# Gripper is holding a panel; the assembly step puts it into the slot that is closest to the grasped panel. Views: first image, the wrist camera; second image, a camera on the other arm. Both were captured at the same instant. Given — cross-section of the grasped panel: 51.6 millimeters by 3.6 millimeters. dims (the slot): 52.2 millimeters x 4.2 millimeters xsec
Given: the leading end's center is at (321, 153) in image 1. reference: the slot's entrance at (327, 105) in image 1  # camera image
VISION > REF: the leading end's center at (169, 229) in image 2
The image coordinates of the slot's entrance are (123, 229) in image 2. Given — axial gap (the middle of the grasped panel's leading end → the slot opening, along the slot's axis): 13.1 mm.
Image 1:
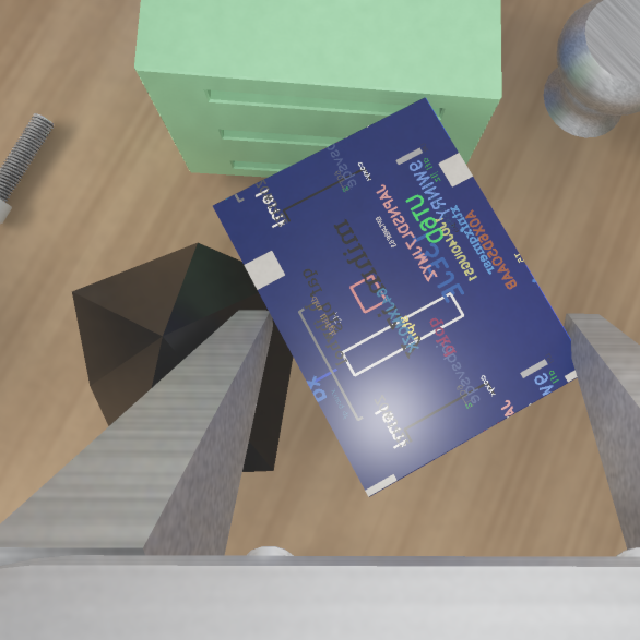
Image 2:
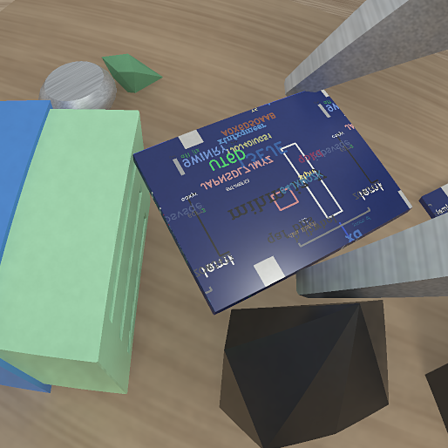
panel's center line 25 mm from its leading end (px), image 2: (249, 194)
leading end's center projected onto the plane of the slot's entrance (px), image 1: (323, 98)

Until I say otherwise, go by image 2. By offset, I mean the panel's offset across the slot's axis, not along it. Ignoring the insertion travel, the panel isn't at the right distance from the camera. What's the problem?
It's too close to the camera.

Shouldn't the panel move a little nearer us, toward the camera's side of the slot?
No
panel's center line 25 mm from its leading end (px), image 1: (376, 251)
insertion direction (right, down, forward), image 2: [-1.00, -0.06, 0.01]

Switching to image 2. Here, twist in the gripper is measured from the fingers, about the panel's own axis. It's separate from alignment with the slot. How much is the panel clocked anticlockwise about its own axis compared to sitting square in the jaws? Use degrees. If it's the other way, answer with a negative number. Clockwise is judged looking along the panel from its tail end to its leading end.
-0.4
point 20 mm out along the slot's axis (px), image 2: (195, 234)

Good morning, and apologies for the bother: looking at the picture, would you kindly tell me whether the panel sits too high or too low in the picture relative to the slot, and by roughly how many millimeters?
Too high, by 1 mm

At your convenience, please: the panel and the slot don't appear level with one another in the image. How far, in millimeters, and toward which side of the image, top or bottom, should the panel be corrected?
Toward the bottom, 1 mm
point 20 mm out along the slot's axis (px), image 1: (323, 189)
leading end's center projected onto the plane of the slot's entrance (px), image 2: (122, 226)
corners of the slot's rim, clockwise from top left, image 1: (206, 91), (442, 109), (439, 118), (210, 101)

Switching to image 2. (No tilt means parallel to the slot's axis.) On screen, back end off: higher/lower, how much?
Higher, 26.9°

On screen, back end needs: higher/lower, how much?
Lower, 26.9°

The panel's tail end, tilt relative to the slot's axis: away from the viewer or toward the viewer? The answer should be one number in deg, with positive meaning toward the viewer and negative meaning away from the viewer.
-14.3

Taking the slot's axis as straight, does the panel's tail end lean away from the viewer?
yes

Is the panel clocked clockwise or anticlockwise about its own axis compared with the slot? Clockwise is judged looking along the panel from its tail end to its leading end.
anticlockwise

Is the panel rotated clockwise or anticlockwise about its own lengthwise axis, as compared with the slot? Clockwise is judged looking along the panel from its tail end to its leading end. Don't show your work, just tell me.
anticlockwise

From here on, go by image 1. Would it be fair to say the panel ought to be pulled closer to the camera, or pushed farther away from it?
pushed

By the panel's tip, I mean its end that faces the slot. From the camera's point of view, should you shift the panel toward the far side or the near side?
The far side

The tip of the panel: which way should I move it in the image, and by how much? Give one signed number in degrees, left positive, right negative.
-30.1°

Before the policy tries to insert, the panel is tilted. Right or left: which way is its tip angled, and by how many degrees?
Left, 30.1 degrees
